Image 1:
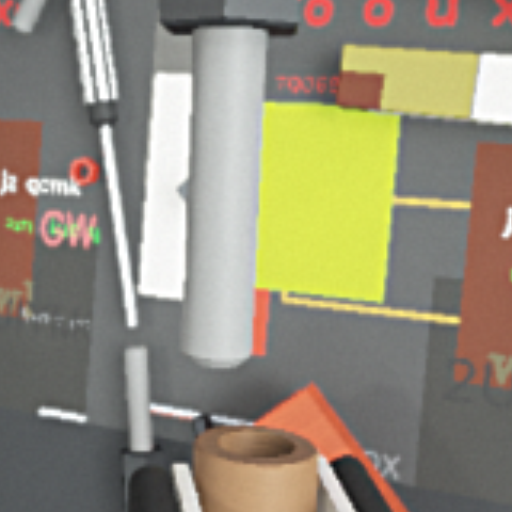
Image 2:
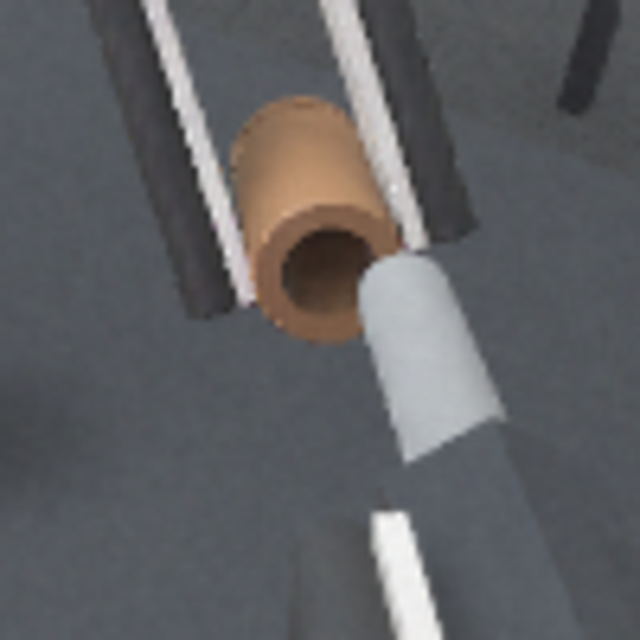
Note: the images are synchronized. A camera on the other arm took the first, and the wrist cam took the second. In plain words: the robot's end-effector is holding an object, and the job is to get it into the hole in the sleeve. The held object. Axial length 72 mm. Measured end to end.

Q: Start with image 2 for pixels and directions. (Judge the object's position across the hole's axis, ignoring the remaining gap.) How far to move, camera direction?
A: 1.3 mm away from the camera.

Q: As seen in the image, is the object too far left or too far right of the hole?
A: Too far right
